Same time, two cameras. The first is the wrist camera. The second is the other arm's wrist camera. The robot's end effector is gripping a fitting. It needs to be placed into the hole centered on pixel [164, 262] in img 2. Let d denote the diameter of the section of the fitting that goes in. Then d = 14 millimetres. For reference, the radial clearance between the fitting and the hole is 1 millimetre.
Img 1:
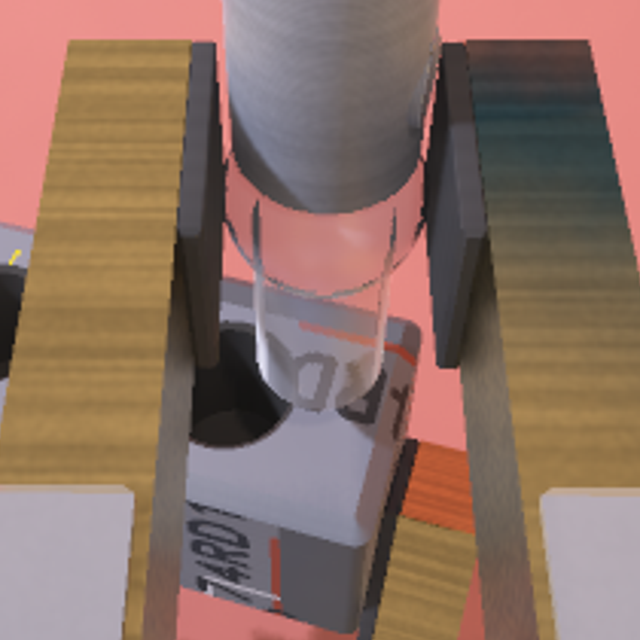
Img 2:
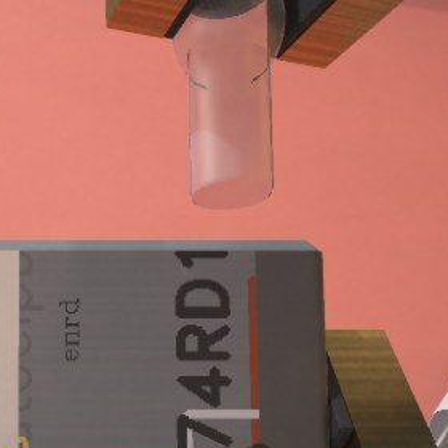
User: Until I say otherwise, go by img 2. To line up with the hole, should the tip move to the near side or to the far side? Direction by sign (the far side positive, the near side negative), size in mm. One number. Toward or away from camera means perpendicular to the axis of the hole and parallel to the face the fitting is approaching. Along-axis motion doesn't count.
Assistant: -2.4

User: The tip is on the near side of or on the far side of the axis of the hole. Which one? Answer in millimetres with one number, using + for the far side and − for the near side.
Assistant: 2.4
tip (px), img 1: [319, 356]
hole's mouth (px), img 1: [226, 382]
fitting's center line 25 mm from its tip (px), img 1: [323, 224]
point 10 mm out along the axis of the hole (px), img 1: [222, 340]
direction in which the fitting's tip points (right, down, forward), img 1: [0.01, 0.64, 0.77]
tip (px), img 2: [231, 195]
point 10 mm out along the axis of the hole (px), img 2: [163, 205]
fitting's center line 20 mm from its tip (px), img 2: [228, 83]
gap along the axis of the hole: 11.7 mm
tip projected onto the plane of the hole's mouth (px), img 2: [232, 262]
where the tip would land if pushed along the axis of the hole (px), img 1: [318, 406]
